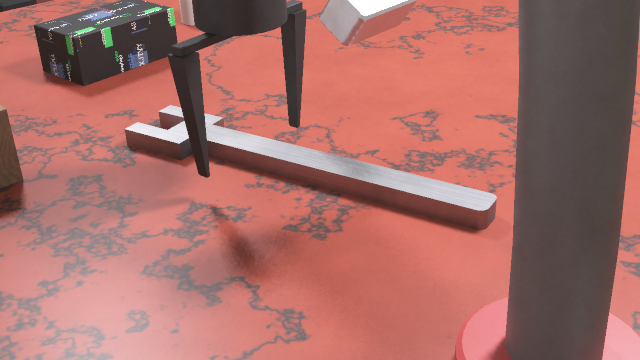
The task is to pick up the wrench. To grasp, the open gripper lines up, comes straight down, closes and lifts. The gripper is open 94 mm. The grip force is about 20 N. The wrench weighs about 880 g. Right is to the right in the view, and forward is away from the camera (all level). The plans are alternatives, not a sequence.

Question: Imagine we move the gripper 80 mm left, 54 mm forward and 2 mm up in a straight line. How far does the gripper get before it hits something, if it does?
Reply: All the way

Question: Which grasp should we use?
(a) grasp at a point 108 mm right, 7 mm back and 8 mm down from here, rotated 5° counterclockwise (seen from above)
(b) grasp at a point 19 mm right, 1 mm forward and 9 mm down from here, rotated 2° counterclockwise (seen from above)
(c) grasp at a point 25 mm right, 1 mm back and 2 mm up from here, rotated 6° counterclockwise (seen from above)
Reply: (b)

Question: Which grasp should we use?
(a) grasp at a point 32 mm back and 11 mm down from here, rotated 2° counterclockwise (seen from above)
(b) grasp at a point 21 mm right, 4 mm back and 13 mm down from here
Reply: (b)
